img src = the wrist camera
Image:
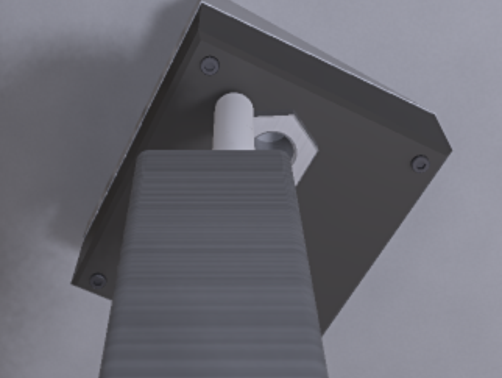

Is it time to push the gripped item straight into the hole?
No. Move the gripped item 8.0 mm to the right and 10.8 mm away from the viewer. Then guide it straight in.

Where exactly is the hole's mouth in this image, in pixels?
(272,153)

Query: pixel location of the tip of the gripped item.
(234,110)

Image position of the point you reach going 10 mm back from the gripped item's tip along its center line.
(233,130)

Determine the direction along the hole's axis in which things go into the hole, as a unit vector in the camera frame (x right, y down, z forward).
[0.03, -0.46, 0.89]

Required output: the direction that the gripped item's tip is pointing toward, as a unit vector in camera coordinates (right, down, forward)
[0.03, -0.46, 0.89]

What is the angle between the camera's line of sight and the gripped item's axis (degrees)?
24

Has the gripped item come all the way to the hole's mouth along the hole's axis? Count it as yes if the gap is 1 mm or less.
Yes

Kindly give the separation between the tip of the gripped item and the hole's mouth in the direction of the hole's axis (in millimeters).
0.2

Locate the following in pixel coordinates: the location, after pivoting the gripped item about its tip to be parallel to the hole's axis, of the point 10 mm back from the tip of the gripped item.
(233,130)

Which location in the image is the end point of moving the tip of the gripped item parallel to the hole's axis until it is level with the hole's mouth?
(234,110)
